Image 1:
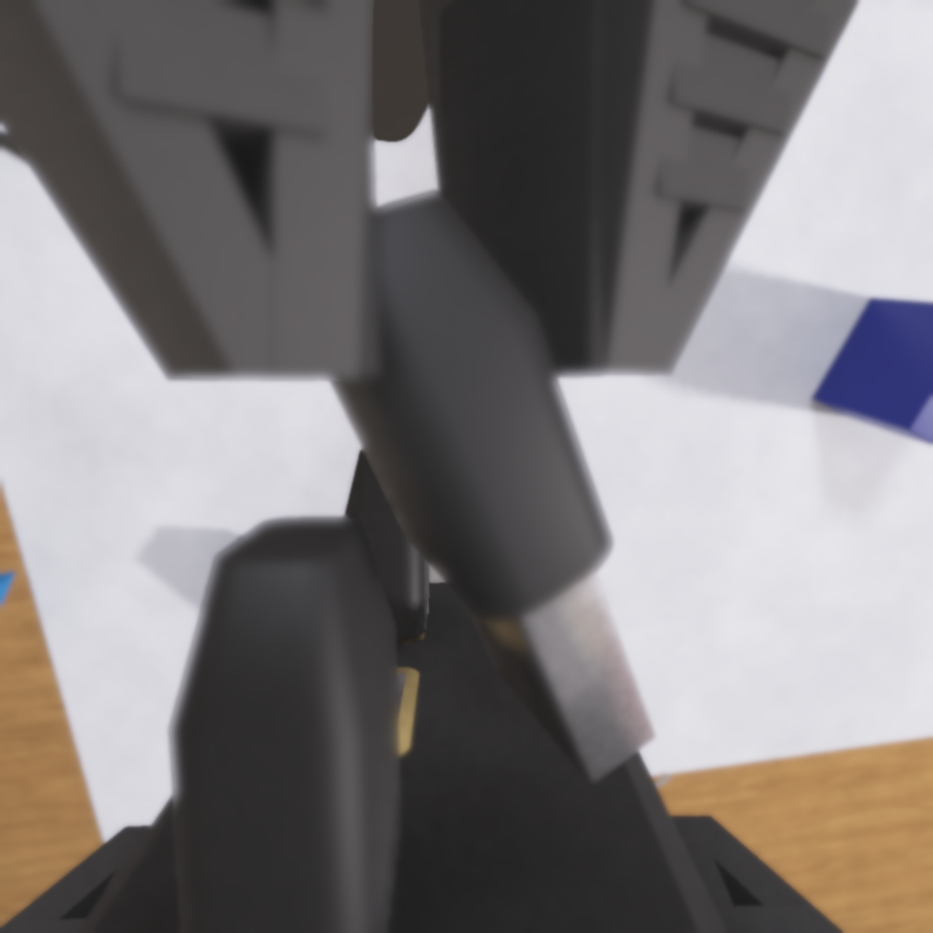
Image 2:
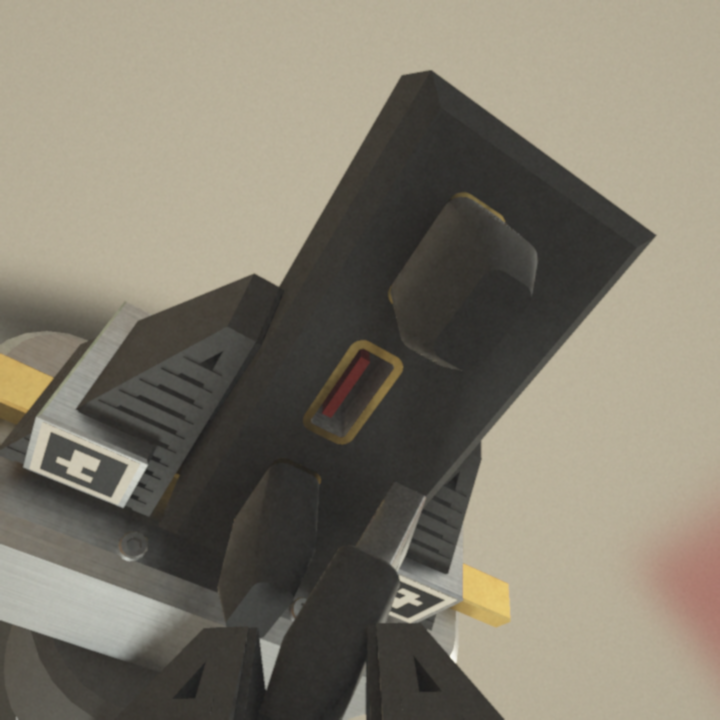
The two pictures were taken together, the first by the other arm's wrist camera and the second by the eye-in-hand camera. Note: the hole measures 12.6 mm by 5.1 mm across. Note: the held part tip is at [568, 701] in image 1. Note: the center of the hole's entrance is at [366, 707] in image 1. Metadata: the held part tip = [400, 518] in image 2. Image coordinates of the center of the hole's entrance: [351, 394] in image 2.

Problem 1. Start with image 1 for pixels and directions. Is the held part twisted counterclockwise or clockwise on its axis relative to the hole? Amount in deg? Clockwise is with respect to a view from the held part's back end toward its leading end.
20° counterclockwise

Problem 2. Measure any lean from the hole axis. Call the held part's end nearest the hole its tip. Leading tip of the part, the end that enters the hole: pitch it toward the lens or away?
Toward the lens

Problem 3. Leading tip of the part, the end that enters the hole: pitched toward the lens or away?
Away

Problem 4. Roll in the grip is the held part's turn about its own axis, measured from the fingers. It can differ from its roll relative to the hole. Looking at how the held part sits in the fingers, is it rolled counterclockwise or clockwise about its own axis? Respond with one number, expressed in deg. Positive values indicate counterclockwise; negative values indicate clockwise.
-11

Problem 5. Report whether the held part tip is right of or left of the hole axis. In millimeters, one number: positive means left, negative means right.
-13.6

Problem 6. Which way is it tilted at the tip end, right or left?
right

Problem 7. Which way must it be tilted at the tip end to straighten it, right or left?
left

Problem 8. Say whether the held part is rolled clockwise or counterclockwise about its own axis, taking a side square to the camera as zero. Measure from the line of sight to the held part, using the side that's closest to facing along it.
Counterclockwise

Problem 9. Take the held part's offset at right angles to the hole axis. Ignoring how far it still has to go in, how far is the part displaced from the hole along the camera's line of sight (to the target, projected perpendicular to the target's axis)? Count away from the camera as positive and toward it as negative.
-10.4 mm

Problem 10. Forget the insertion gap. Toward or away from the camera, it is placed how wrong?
Too much toward the camera
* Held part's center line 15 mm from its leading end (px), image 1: [481, 497]
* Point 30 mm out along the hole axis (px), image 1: [354, 303]
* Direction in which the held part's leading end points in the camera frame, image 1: [0.36, 0.84, 0.39]
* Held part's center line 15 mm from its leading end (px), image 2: [350, 611]
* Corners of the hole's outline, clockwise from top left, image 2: [360, 346], [395, 365], [343, 438], [309, 422]
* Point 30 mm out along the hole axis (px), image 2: [358, 590]
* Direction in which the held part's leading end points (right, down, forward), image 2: [0.42, -0.45, 0.78]
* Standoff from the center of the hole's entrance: 5.2 mm
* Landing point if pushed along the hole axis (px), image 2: [396, 492]
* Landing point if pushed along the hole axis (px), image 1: [567, 781]

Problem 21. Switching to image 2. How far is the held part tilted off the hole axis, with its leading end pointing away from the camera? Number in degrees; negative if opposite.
-1
